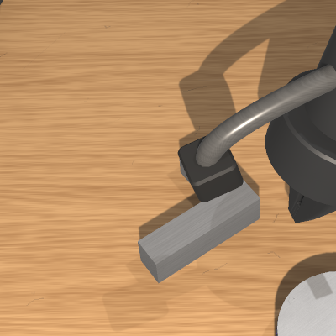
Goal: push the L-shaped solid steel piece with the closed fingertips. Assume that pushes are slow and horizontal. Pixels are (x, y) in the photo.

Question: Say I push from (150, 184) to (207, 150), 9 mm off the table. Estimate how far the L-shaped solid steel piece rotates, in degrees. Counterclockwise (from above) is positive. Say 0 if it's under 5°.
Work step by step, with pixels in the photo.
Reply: In the photo, it goes mostly right.
The center of mass is at (203, 210).
The push's line passes above the center of mass.
Pushing right, above the center of mass, turns it clockwise.
Answer: -32
